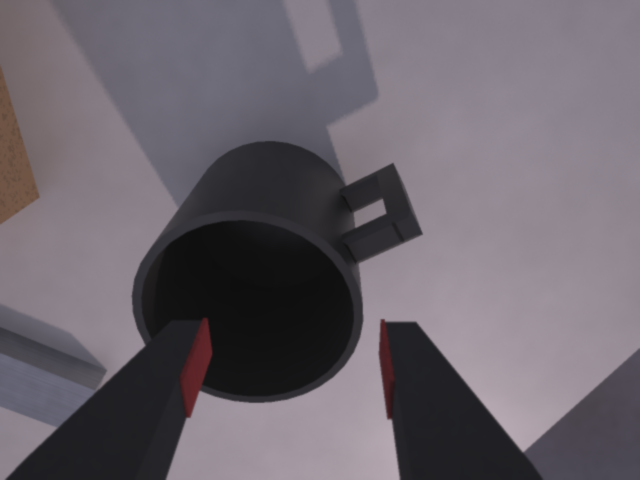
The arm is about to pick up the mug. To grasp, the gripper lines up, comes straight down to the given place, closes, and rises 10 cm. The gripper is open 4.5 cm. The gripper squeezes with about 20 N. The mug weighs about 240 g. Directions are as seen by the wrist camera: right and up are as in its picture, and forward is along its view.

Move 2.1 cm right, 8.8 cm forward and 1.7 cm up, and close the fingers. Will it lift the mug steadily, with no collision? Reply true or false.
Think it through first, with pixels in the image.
Open fingertips: (301, 259) and (402, 259)
Their height above the table: 4.8 cm
Way in: clear.
The fingers overlap it by 4.0 cm from their tips.
Width at the pads: 0.3 cm
Once gripped, the pads press on it head-on.
Weight: about 240 g
Center of mass: (275, 247), 3.6 cm horizontally from the middle of where it's gripped
The pads can hold that.
Answer: true

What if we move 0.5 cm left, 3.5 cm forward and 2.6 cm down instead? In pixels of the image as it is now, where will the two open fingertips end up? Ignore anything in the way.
(219, 393) and (353, 394)

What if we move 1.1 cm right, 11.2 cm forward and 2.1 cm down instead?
(282, 333) and (373, 334)

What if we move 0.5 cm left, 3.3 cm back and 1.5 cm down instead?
(145, 444) and (372, 447)
